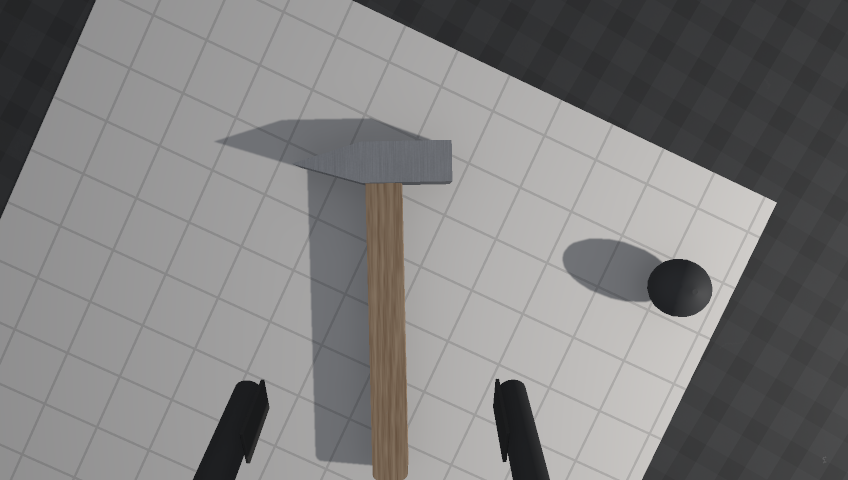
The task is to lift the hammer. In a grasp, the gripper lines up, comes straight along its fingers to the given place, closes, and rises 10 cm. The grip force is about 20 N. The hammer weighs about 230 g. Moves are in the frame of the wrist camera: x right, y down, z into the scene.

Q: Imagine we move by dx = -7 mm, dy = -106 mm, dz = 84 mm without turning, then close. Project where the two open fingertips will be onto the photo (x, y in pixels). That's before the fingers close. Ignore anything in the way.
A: [307, 120] and [455, 120]

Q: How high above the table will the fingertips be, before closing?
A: 26 mm

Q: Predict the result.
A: The fingers miss it, and close on air.
